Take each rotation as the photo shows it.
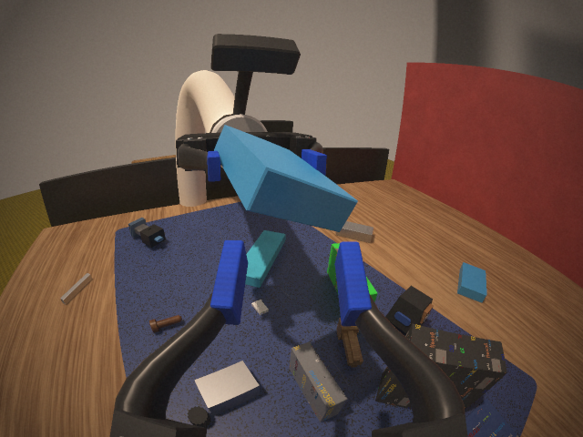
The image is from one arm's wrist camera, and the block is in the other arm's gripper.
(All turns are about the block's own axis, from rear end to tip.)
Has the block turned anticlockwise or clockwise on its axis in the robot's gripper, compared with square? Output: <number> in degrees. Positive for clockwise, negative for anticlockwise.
22.9

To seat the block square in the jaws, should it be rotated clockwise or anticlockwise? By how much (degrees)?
Anticlockwise, 22.9°

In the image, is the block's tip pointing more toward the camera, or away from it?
Toward
